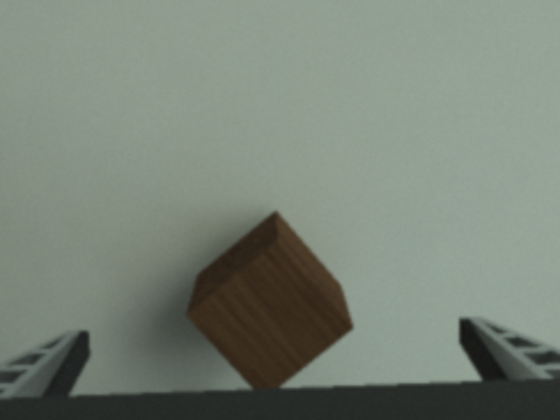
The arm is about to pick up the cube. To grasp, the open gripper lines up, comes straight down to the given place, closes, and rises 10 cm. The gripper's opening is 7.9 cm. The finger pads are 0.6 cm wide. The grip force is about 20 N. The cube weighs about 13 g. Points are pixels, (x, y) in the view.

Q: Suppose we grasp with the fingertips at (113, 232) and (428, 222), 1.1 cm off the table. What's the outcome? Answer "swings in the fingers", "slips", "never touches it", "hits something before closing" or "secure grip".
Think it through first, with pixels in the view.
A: Way in: clear.
The fingers overlap it by 1.7 cm from their tips.
They meet a corner or a slope.
That's too steep for friction to hold.
Answer: slips
